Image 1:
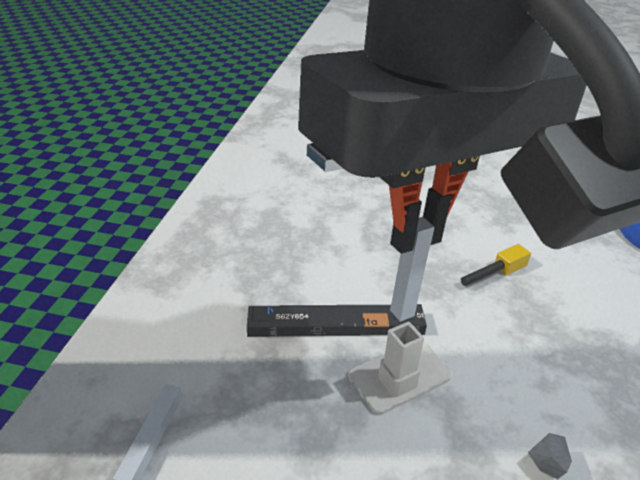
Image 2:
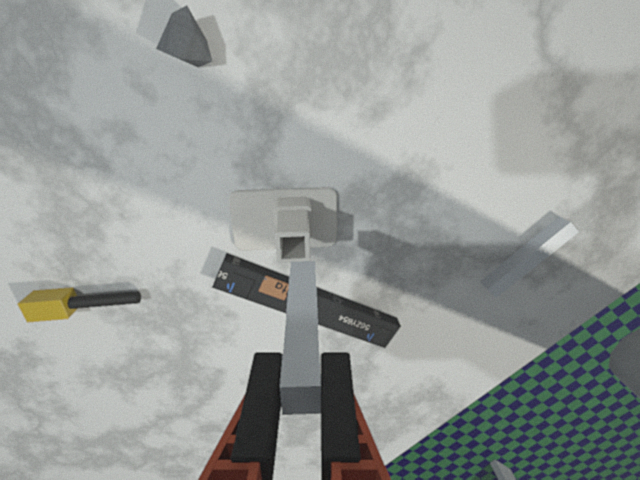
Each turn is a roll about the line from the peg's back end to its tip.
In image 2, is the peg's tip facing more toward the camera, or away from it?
Away
